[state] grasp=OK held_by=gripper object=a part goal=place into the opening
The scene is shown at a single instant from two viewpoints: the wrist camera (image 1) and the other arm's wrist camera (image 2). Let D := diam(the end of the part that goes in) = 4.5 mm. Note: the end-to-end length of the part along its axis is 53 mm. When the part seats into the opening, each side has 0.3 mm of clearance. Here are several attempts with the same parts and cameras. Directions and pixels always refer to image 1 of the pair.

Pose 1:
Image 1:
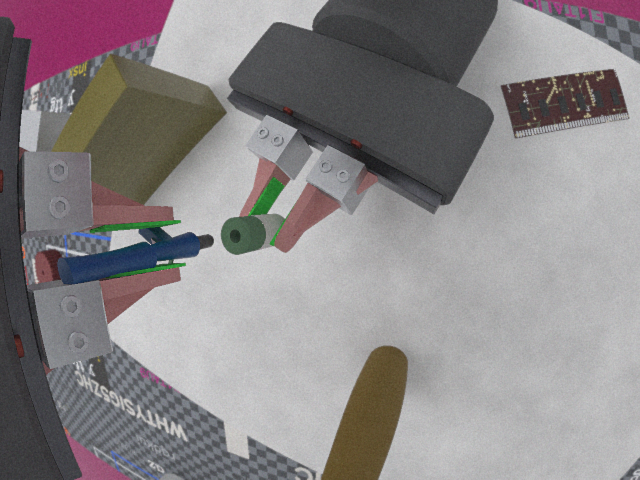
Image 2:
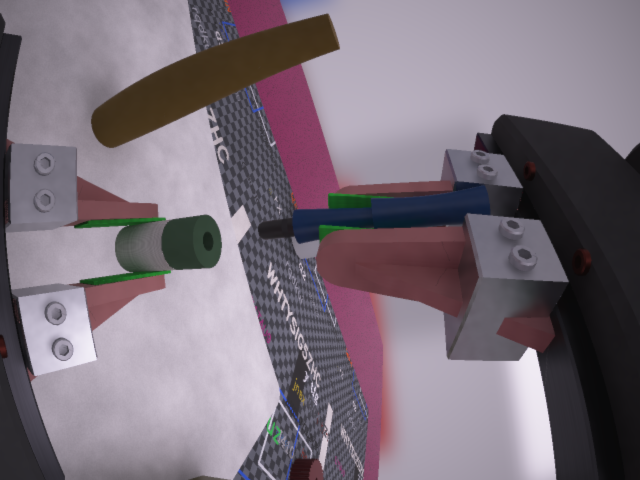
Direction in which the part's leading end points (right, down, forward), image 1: [0.42, -0.13, 0.90]

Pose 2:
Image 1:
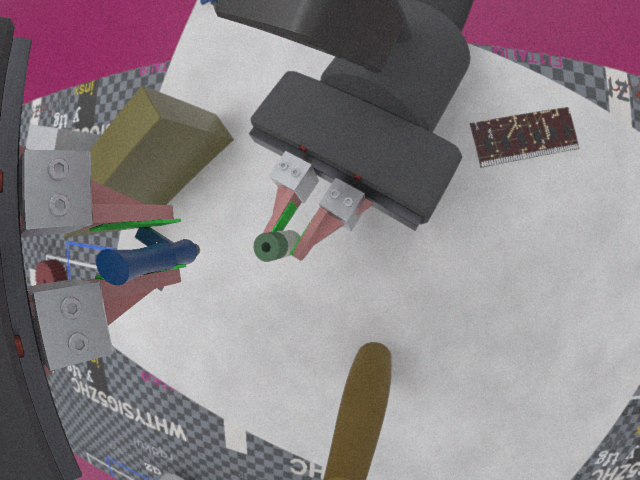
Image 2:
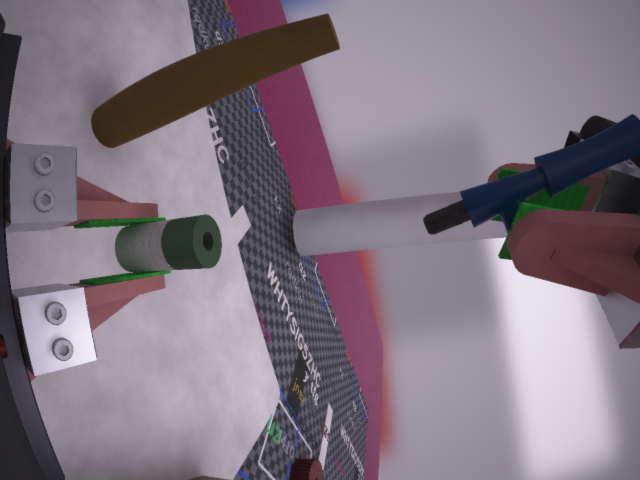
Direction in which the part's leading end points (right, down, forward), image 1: [0.00, -0.02, 1.00]
